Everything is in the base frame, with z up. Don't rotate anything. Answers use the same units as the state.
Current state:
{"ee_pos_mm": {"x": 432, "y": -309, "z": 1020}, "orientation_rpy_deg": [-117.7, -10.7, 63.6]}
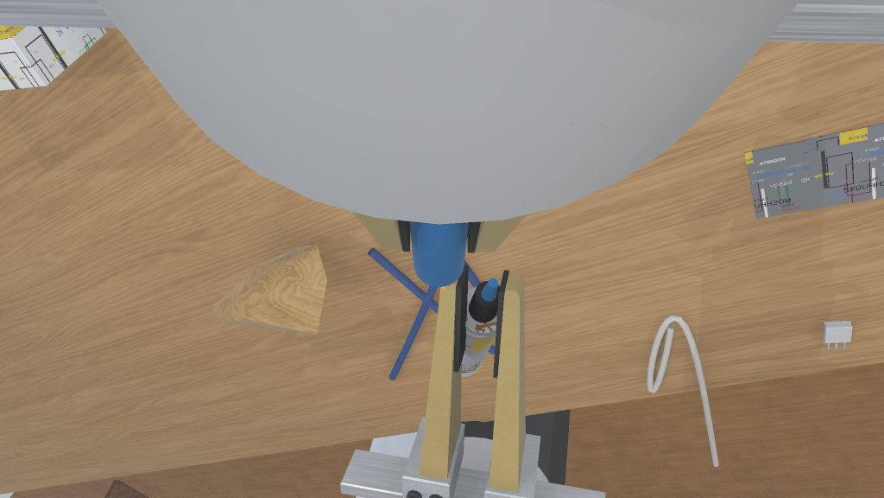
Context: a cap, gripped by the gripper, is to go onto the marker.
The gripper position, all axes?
{"x": 432, "y": -309, "z": 1020}
